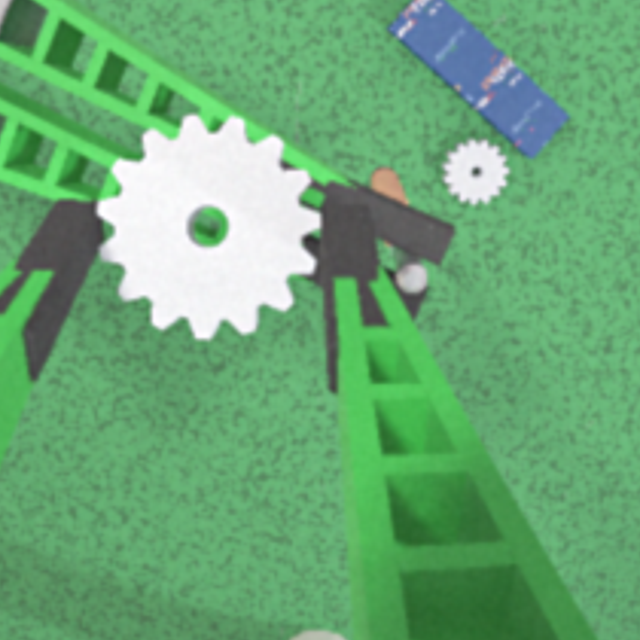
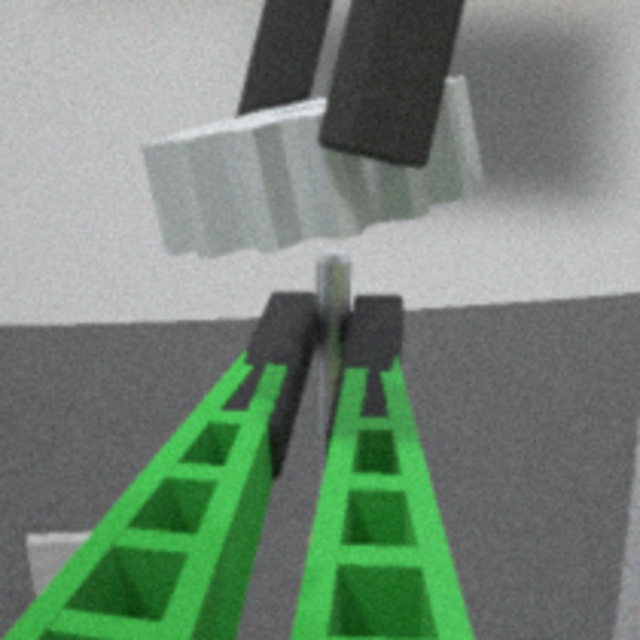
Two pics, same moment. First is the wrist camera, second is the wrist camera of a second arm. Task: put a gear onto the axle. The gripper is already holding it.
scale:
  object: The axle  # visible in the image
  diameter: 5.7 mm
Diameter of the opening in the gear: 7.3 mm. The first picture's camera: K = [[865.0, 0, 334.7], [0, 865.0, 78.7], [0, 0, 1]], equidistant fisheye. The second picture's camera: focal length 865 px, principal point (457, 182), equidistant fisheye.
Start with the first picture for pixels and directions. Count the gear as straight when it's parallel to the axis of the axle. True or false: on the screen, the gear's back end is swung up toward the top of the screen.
True

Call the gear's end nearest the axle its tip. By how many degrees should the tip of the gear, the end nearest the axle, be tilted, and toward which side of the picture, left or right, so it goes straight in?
3.7° to the right

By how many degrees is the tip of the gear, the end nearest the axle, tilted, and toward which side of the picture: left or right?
3.7° to the left

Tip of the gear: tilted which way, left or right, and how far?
3.7° to the left

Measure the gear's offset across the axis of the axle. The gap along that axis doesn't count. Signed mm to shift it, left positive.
-36 mm

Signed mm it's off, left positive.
36 mm

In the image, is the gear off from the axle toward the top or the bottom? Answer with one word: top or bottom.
top

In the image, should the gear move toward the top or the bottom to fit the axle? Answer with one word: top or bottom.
bottom

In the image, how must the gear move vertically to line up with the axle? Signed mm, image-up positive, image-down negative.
-12 mm
